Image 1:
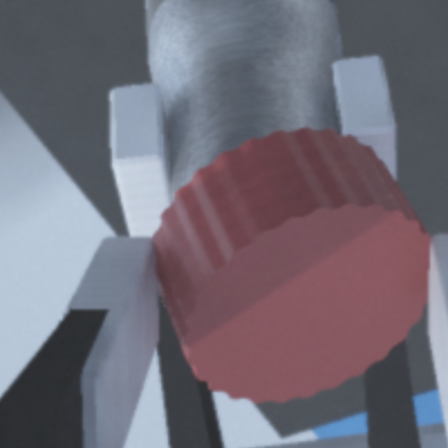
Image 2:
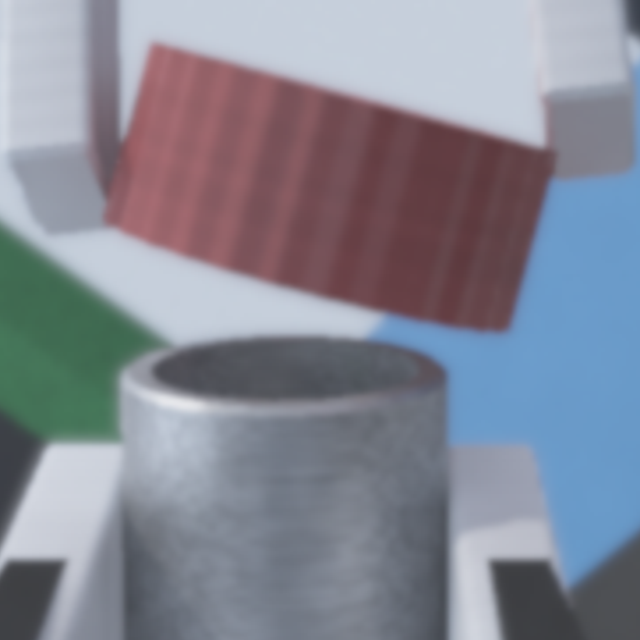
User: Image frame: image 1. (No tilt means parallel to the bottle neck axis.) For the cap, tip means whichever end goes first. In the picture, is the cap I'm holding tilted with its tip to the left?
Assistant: Yes
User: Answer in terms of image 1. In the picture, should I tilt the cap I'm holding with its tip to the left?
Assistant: No
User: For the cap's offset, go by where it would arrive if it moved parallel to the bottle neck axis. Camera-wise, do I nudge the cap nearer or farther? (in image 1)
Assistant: farther
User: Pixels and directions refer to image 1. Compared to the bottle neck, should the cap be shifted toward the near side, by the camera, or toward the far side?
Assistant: Toward the far side, 6.7 mm.
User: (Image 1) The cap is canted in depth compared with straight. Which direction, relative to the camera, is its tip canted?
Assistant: Away from the camera
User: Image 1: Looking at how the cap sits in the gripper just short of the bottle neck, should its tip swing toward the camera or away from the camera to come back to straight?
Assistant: Its tip should swing 6° toward the camera.
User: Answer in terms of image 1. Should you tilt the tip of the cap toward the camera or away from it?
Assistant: toward
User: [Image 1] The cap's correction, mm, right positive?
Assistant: -1.0 mm
